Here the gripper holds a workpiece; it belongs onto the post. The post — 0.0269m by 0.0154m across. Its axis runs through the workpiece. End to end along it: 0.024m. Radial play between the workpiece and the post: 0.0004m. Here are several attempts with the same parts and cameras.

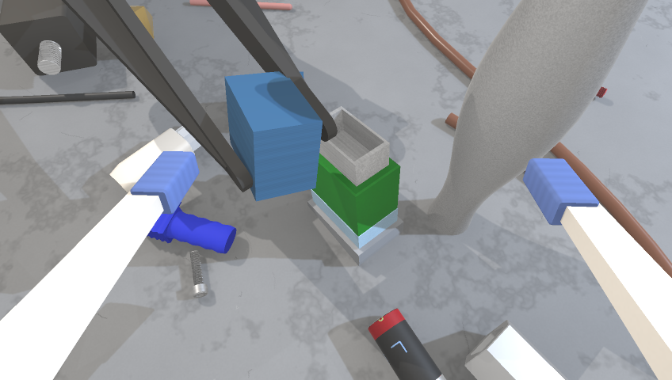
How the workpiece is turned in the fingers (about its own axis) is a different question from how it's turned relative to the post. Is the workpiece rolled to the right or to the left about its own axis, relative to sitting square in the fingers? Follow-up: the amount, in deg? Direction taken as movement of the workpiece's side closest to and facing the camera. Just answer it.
Left, 13°

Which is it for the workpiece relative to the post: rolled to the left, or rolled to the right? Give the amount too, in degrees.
Left, 13°

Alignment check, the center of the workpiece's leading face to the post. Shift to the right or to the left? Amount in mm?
Right, 27 mm

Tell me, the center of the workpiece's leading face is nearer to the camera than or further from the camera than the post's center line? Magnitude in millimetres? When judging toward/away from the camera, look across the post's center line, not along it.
Nearer, 13 mm

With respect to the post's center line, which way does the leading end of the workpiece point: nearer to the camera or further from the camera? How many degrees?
Nearer, 8°

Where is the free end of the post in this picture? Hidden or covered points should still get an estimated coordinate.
(347, 133)

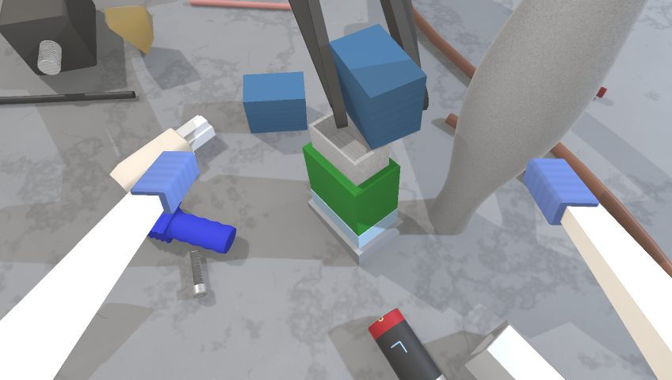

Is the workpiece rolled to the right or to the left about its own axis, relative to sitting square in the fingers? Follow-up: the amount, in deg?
Right, 13°

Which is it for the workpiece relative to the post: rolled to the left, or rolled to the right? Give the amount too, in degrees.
Left, 14°

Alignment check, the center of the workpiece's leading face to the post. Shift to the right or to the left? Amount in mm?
Left, 10 mm

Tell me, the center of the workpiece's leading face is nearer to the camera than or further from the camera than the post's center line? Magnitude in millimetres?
Further, 8 mm

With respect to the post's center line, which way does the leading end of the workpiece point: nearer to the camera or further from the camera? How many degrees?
Further, 5°

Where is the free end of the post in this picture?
(347, 133)

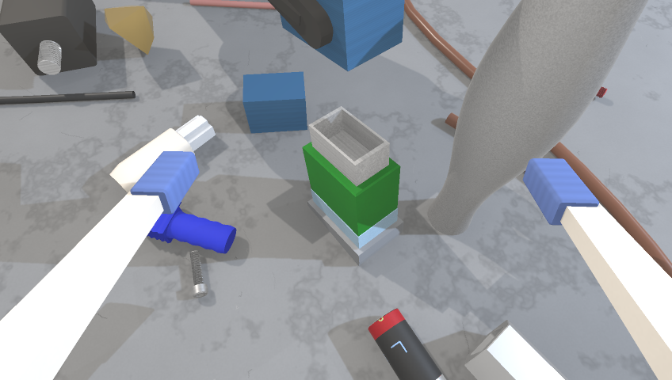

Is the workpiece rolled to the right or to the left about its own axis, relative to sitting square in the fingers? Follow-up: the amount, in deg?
0°

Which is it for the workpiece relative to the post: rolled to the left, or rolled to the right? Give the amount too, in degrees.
0°

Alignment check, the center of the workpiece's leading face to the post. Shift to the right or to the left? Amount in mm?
0 mm

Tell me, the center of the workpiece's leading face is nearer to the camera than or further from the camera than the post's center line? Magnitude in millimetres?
0 mm

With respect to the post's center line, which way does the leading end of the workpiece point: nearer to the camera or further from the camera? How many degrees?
0°

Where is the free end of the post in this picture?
(347, 133)

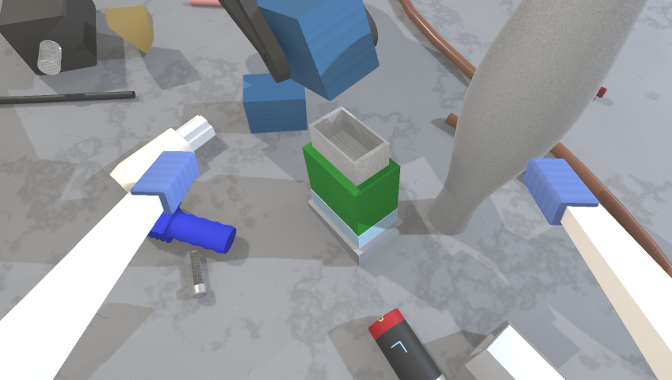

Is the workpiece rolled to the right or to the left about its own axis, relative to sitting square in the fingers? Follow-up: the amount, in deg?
Right, 9°

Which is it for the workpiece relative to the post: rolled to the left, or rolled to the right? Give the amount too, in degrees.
Left, 1°

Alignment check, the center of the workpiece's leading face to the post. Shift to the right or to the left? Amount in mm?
Right, 5 mm

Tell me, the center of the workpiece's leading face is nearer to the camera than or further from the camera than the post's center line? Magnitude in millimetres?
Further, 3 mm

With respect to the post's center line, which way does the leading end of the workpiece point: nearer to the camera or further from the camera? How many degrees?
Nearer, 5°

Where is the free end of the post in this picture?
(347, 133)

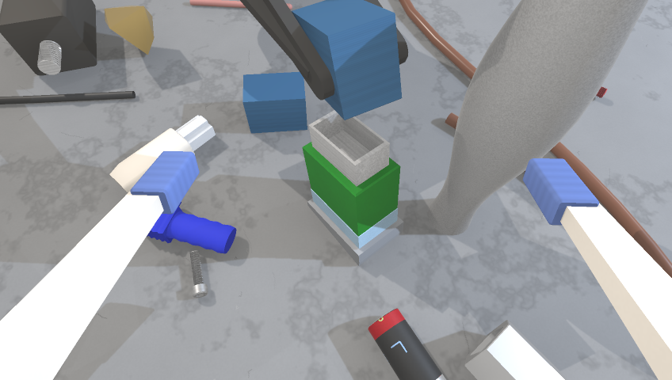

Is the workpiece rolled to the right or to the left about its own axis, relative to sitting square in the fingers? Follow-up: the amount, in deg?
Left, 7°

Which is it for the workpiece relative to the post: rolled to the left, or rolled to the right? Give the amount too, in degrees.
Left, 14°

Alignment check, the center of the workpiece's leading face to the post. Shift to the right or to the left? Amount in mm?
Left, 3 mm

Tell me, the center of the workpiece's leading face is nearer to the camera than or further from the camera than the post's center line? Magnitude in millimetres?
0 mm

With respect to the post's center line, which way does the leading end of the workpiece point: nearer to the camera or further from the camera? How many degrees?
Nearer, 11°

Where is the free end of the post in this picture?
(347, 133)
